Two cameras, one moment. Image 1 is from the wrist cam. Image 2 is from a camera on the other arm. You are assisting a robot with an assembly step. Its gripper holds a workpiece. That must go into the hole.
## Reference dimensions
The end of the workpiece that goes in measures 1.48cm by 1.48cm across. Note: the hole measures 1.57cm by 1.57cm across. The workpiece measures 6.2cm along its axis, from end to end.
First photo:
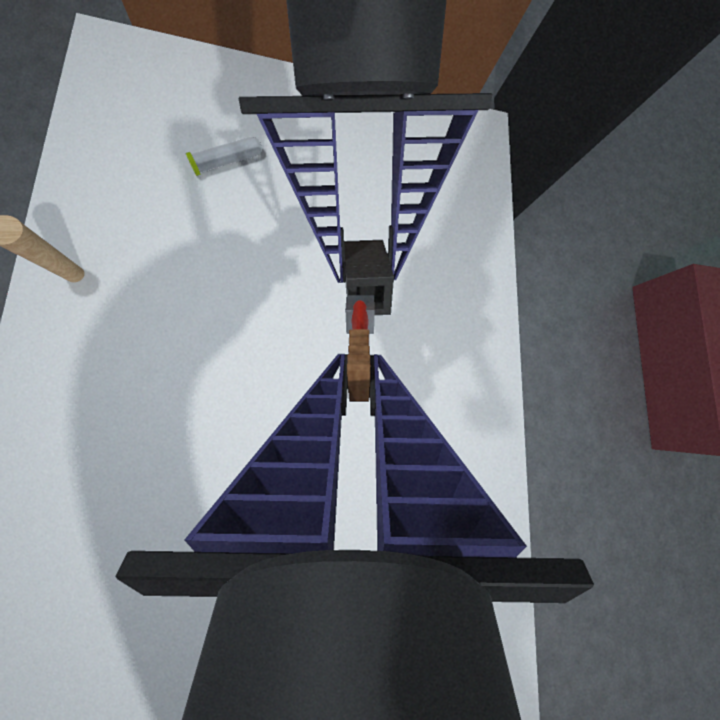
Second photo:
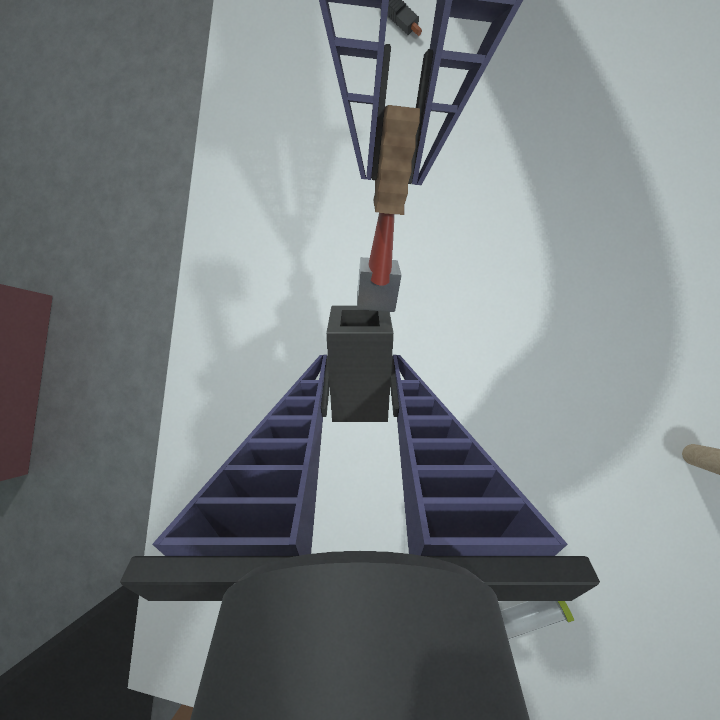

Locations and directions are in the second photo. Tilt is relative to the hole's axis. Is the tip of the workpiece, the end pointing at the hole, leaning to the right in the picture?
No
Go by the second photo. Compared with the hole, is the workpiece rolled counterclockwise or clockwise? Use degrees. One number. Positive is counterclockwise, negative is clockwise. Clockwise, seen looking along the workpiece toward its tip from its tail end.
0
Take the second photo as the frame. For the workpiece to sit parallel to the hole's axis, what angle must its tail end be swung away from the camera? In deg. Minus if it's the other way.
4
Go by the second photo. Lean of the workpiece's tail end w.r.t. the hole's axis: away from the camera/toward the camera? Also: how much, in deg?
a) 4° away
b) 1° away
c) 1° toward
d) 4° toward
d
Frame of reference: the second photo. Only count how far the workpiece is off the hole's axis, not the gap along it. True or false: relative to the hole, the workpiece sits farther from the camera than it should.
True
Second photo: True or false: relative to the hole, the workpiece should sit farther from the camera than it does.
False
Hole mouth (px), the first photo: [370, 298]
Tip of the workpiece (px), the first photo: [360, 306]
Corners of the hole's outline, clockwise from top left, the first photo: [356, 286], [384, 285], [383, 308], [356, 310]
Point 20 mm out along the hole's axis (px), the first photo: [374, 319]
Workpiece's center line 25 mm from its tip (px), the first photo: [359, 333]
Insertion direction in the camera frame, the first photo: [-0.08, -0.70, 0.70]
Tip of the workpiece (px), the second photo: [375, 302]
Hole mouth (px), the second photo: [359, 317]
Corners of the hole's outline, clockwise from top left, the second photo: [341, 309], [378, 309], [379, 326], [340, 326]
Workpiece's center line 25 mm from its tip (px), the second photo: [383, 239]
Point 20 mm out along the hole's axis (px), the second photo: [359, 269]
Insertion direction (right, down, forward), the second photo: [0.00, 0.84, 0.55]
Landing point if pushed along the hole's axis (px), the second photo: [374, 316]
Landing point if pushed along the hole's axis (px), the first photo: [359, 300]
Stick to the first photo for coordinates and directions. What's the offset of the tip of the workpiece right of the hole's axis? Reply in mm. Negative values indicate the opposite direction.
-6.2
